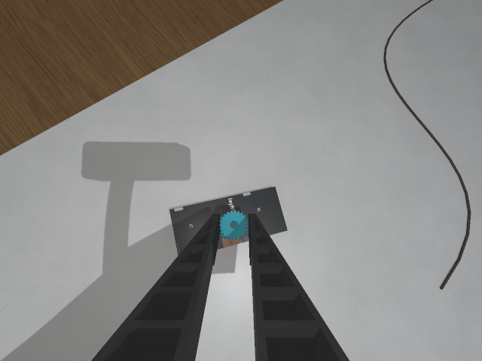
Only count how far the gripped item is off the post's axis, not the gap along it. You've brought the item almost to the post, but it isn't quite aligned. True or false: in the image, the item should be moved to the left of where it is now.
True

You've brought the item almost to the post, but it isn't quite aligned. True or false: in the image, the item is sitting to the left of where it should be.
False

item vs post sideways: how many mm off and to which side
2.5 mm, right
